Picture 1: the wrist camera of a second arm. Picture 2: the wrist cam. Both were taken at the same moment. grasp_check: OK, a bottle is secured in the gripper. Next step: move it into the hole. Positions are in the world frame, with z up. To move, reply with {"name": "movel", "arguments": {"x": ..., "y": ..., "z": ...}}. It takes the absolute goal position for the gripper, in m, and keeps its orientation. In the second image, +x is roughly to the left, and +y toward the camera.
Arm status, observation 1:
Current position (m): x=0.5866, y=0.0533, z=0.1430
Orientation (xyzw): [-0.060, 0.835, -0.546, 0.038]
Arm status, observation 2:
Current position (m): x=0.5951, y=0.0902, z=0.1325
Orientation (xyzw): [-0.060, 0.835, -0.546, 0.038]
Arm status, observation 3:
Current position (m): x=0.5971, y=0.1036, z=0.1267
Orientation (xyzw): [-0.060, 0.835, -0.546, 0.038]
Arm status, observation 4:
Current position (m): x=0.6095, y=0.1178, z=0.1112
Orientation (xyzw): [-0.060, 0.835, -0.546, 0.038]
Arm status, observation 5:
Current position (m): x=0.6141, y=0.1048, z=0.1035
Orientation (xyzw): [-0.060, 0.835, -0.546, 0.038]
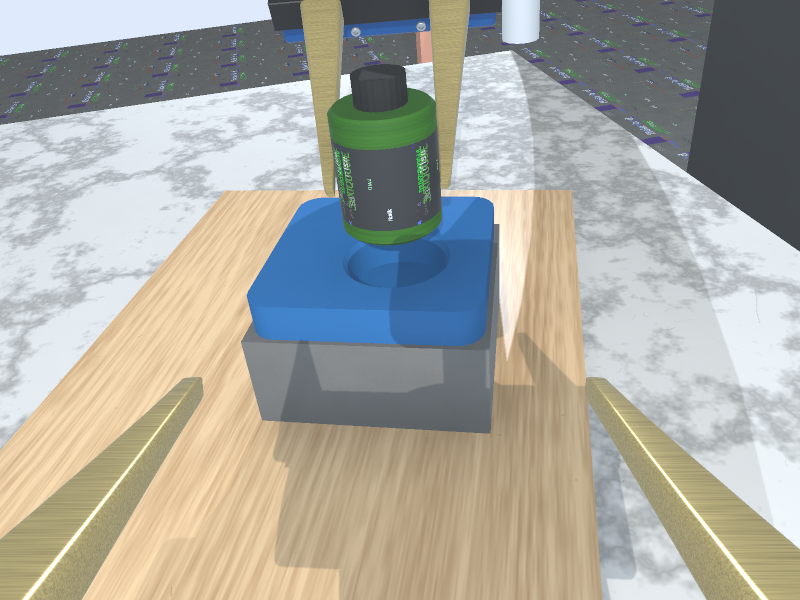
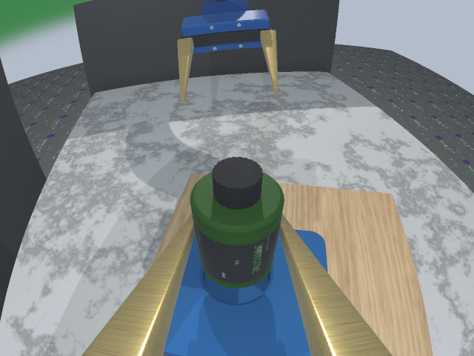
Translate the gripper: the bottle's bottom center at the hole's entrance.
{"name": "movel", "arguments": {"x": 0.6142, "y": 0.1040, "z": 0.0863}}
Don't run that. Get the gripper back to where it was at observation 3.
{"name": "movel", "arguments": {"x": 0.5971, "y": 0.1036, "z": 0.1267}}
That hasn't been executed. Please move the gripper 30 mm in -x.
{"name": "movel", "arguments": {"x": 0.5841, "y": 0.1048, "z": 0.1035}}
